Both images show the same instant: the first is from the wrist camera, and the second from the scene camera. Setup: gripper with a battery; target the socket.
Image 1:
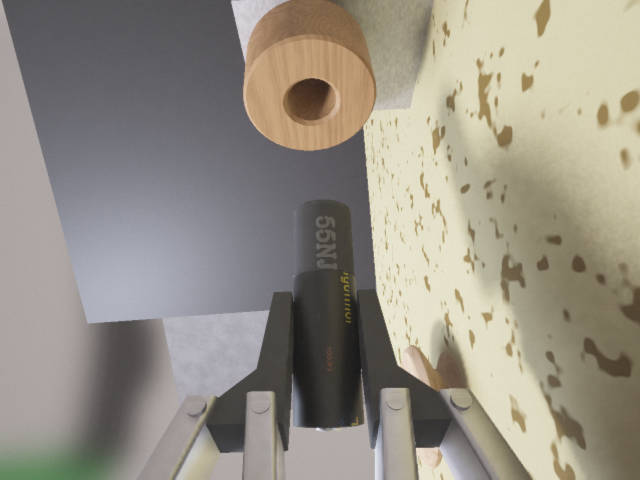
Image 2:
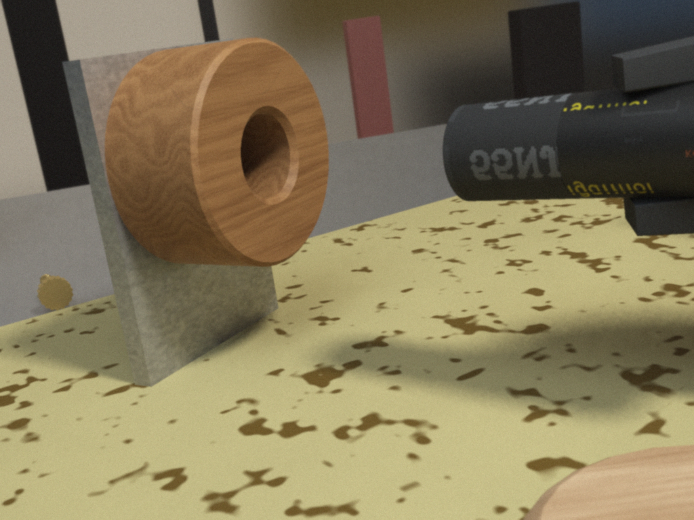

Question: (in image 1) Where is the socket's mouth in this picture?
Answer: (311, 103)
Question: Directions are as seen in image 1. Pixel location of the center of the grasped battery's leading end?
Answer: (322, 212)
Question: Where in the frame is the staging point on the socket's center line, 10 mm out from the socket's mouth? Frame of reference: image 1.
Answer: (313, 118)
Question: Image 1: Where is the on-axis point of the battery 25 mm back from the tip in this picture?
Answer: (324, 277)
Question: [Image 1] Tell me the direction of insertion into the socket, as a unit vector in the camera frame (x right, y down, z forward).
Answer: [-0.06, -0.85, 0.52]
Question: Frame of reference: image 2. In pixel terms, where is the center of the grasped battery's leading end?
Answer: (467, 153)
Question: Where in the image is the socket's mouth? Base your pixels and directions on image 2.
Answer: (271, 155)
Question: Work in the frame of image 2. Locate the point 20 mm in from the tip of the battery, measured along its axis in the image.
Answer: (552, 148)
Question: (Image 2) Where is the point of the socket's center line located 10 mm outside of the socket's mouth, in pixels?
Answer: (303, 154)
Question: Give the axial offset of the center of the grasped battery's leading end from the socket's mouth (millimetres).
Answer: 56.3
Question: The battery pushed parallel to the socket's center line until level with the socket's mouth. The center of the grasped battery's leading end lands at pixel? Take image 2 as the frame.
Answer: (260, 162)
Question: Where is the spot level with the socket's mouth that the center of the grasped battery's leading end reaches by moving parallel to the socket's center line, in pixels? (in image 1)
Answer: (314, 112)
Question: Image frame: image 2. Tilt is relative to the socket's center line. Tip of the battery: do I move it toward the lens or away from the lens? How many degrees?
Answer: Toward the lens, 8°
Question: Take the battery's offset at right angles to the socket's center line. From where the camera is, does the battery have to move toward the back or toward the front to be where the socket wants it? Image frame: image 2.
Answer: back
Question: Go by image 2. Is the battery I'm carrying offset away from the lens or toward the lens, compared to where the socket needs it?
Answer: It's offset toward the lens.
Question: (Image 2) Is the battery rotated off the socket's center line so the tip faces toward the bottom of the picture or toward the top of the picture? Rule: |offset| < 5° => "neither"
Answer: neither
